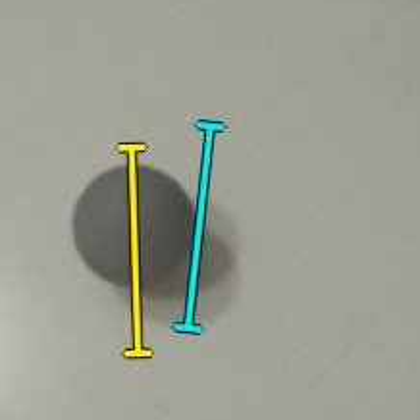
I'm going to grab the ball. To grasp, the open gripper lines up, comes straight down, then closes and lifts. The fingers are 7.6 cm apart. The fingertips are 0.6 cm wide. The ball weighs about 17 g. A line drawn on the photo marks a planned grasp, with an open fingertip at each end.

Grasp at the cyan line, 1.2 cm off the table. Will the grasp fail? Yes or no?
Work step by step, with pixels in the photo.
Open fingertips: [187, 328] and [210, 126]
Way in: clear.
The fingers overlap it by 1.7 cm from their tips.
They only catch its edge, so the first finger pushes it aside.
Answer: Yes
